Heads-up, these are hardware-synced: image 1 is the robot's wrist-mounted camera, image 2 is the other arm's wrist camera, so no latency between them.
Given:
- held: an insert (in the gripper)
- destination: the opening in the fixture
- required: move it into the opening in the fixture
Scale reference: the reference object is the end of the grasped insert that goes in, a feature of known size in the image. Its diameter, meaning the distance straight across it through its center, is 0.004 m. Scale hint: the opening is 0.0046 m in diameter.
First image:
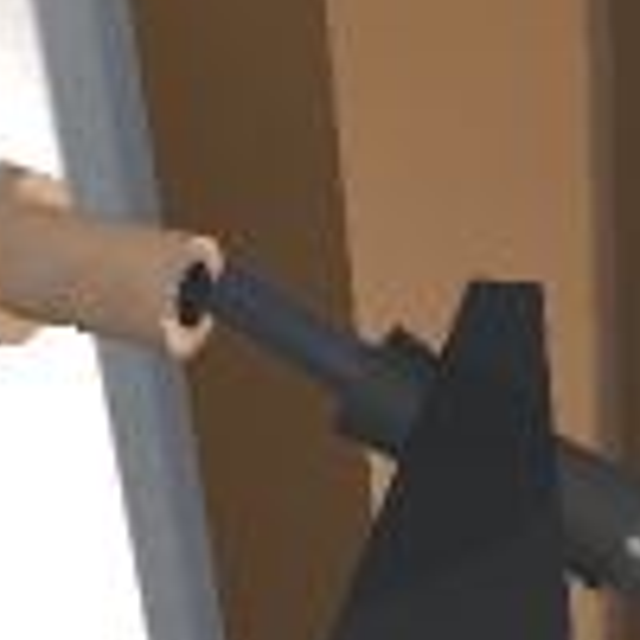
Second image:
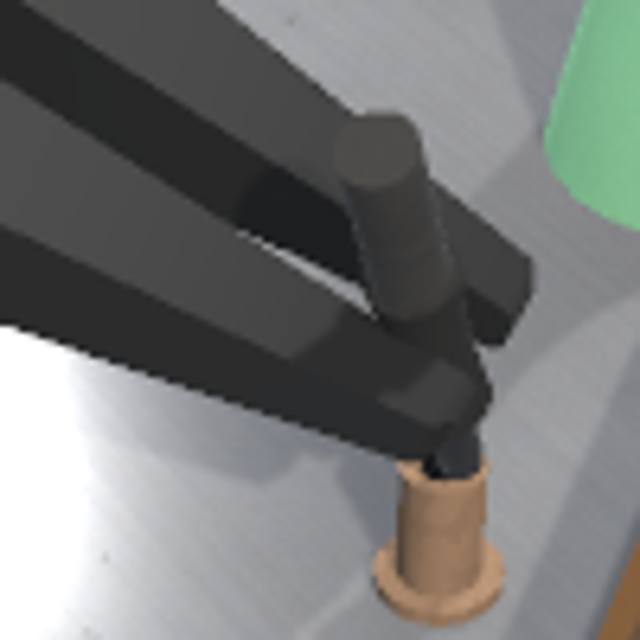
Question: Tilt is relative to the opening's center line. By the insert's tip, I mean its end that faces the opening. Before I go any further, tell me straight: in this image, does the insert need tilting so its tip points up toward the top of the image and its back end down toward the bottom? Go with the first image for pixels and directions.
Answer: No

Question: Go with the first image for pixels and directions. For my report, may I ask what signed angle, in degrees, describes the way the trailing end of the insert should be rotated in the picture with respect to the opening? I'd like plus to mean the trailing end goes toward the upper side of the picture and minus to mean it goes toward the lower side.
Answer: +19.5°
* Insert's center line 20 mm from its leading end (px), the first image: (483,450)
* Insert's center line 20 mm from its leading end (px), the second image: (429,344)
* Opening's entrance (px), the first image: (193,295)
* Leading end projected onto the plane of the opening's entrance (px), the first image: (205,282)
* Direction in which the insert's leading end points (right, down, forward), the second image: [0.22, 0.33, 0.92]
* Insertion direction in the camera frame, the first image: [-0.93, -0.19, 0.33]

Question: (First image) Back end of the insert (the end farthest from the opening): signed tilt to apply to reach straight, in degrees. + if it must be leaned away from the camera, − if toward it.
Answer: -13.9°
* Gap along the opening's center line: 0.9 mm
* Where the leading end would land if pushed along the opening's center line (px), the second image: (461,468)
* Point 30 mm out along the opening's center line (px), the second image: (457,169)
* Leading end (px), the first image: (218,285)
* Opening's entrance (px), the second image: (444,464)
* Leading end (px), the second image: (461,460)

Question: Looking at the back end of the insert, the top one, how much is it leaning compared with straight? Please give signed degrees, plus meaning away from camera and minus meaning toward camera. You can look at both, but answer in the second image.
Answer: -22.2°

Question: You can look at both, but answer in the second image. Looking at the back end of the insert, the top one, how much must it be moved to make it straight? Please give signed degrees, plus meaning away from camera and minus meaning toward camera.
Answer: +22.2°
